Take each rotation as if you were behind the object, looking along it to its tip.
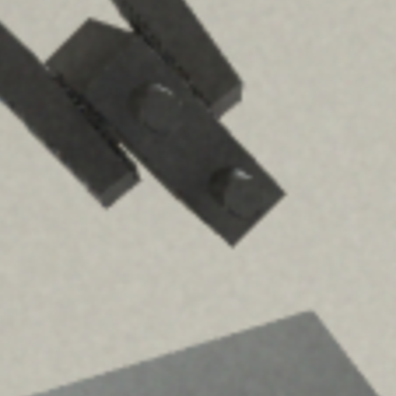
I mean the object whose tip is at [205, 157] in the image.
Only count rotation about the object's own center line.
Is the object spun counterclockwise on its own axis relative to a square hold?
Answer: no

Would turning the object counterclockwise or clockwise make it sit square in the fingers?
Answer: counterclockwise
